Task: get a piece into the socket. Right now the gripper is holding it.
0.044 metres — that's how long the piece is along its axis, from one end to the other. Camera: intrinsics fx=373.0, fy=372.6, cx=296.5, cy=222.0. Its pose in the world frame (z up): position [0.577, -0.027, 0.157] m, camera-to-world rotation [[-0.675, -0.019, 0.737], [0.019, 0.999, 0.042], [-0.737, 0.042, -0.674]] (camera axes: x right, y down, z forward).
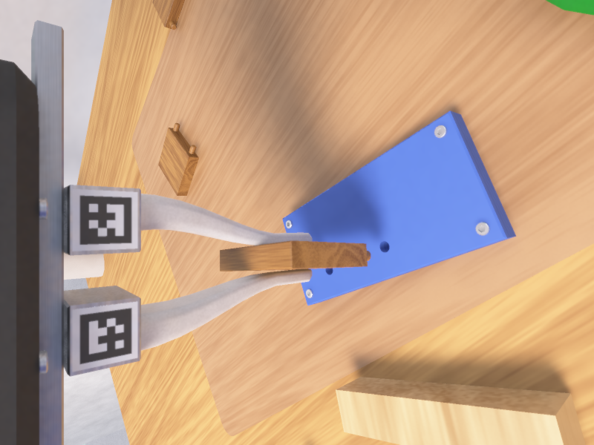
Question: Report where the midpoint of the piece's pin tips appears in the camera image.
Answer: [336, 258]

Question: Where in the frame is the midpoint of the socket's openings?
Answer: [354, 259]

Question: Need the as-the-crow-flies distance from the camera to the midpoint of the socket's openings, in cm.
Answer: 17.2 cm

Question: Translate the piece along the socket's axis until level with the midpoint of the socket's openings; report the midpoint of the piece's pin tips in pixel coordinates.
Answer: [352, 255]

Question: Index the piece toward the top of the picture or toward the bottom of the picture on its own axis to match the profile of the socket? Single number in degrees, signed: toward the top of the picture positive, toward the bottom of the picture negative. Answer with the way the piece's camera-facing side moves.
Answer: 15

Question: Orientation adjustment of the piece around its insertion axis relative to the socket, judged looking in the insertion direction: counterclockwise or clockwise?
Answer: counterclockwise

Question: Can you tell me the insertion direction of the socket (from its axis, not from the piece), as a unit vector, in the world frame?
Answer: [0.00, 0.00, -1.00]

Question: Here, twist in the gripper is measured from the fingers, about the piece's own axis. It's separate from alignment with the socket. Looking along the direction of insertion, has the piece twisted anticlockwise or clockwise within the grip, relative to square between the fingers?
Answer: anticlockwise

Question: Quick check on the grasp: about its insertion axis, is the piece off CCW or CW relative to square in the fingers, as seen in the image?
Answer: CCW

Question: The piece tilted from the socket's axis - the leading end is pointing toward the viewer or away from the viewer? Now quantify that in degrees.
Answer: 1° toward

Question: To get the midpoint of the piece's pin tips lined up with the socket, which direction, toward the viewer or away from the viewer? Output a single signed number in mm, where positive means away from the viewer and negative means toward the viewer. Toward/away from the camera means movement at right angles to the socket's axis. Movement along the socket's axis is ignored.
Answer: -1

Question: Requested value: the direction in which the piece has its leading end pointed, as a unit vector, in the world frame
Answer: [-0.04, 0.10, -0.99]

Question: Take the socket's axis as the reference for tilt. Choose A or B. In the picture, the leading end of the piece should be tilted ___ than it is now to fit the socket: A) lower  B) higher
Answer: B

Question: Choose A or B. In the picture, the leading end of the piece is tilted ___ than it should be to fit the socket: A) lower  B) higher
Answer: A
